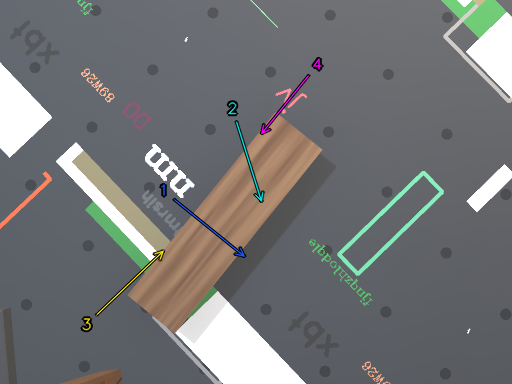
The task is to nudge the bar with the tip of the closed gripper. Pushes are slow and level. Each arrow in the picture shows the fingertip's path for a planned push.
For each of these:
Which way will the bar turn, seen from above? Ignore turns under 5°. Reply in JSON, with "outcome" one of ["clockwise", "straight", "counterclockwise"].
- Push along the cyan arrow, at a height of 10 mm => {"outcome": "clockwise"}
